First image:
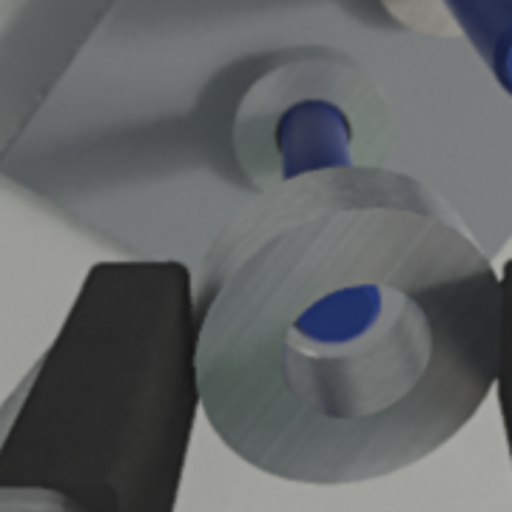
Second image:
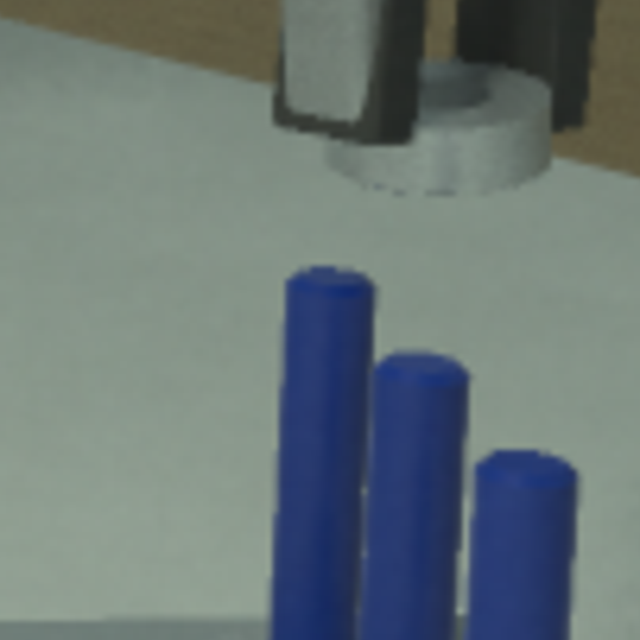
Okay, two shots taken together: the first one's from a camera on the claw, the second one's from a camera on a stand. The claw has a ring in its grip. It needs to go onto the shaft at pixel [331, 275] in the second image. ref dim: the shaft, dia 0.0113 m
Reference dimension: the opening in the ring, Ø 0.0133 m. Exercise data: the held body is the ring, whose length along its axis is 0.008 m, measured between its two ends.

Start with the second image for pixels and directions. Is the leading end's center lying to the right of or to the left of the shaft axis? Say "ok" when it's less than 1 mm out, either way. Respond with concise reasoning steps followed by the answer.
Leading end at (437, 159), shaft at (331, 275)
Gap along the axis ≈ 17.6 mm
Pushed straight on, it lands at (429, 298)
Its miss has a component of 99.2 px to the right
Scale that way ≈ 8.2 px/mm
Offset = 99.2 / 8.2 = 12.1 mm
Answer: right
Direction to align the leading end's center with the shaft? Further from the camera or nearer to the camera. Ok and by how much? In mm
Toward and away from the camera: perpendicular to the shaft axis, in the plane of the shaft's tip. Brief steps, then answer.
The second image: leading end at (437, 159), shaft at (331, 275)
The first image: leading end at (338, 297), shaft at (335, 312)
Let g be the gap along the axis, d the offset away from the second image's camera, and s the offset to the right in the second image
s ≈ 12.1 mm
In the second image it looks 15.1 mm out along the axis: 0.97 g + 0.25 d = 15.1
In the first image it looks 0.5 mm across the axis (right is positive): -0.87 d - 0.5 s = 0.5
Solving: g = 17.5 mm, d = -7.5 mm
Answer: 7.5 mm further
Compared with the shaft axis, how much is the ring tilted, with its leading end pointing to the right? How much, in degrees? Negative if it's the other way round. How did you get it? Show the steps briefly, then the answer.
Leading end at (437, 159)
10 mm back along its center line: (436, 81)
If it were straight, that would be at (441, 79)
The difference has a component of 4.7 px to the left
At about 8.37 px/mm, that's 4.7 / 8.37 = 0.6 mm
Its back end leans asin(0.6 / 10) = 3° that way, so its leading end points to the right
Answer: 3
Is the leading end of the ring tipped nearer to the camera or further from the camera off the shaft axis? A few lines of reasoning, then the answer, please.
If it were straight, the ring would be seen about 77° from end-on
It's seen about 71° from end-on
Its back end leans 77 - 71 = 6° nearer to the camera, so its leading end points further from the camera
Answer: further
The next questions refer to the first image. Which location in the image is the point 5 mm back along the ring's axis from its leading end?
(349, 329)
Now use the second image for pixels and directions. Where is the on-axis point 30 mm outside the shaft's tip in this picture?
(343, 42)
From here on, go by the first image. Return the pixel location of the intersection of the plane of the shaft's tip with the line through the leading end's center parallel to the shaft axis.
(326, 205)
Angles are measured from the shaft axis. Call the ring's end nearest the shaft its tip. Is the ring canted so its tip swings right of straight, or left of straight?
Left
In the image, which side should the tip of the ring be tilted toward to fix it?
Right
